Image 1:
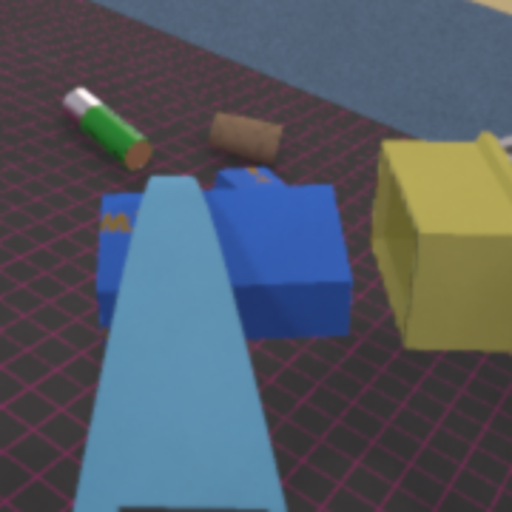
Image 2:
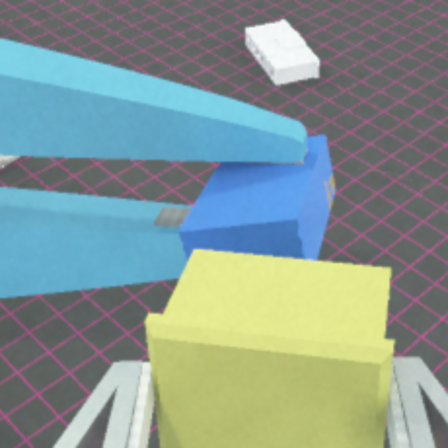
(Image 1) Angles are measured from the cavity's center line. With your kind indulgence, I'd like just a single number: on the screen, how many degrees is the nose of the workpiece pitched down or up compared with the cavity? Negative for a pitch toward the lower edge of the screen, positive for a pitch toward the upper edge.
+3.8°
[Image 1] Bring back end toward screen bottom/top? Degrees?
Toward screen top, 3.8°
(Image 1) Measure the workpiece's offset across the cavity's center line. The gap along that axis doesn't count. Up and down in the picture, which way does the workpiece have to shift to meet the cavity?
Up
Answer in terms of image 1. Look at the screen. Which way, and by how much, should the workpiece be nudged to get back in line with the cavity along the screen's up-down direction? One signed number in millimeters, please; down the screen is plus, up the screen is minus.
-4 mm
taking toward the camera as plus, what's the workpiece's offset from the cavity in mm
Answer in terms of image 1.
+11 mm
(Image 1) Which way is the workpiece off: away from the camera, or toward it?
toward
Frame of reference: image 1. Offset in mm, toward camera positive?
11 mm
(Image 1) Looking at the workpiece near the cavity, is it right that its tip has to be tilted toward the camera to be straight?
No
